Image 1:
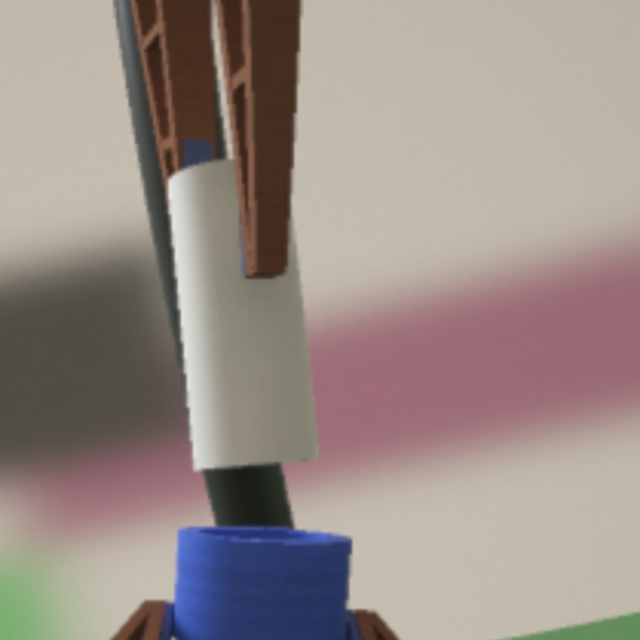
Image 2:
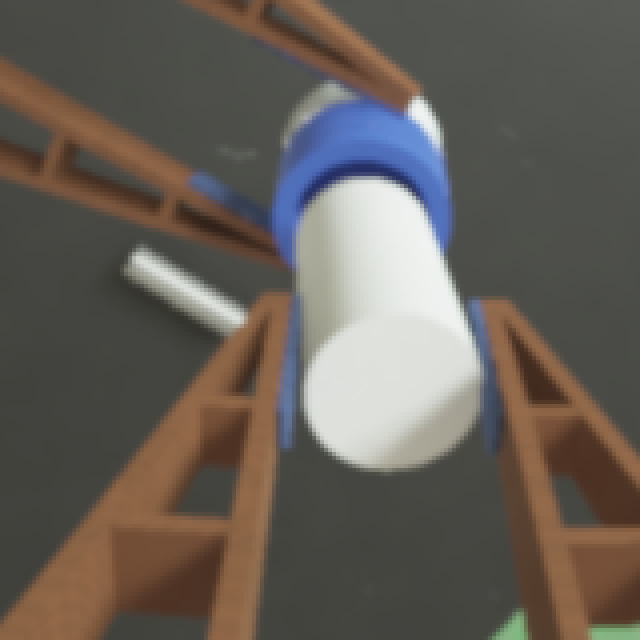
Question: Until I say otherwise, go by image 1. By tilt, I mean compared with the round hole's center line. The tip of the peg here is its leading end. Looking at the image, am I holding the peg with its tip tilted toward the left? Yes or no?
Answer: No

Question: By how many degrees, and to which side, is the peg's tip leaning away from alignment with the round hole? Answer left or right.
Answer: 8 degrees, right

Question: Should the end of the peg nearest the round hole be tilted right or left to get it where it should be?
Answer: left

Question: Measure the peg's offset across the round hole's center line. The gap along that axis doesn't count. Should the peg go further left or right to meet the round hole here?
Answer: right
